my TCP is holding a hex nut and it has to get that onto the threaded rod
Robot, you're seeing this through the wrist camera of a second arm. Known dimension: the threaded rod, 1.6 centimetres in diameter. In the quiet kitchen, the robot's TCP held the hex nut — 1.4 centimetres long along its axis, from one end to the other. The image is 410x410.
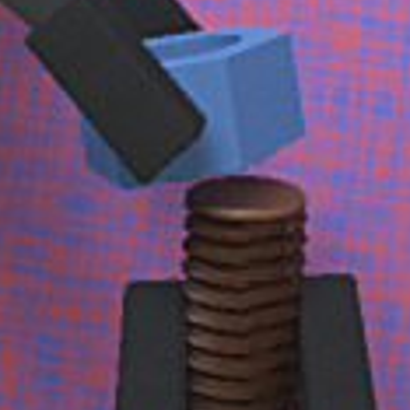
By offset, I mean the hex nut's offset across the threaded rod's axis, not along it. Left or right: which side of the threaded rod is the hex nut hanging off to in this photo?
left
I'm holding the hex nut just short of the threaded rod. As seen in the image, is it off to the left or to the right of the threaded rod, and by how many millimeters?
To the left, 6.7 mm
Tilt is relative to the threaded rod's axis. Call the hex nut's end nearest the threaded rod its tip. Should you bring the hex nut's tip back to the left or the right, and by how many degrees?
The left, 11°
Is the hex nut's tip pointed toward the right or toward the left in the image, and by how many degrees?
Toward the right, 11°
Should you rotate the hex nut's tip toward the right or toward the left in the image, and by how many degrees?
Toward the left, 11°
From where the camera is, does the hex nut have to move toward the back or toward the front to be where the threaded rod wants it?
front
